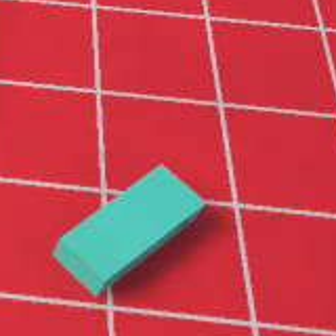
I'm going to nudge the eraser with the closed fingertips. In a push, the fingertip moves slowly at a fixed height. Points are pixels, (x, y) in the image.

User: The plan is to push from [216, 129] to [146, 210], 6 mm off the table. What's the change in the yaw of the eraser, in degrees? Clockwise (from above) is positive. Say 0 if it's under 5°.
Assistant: 0
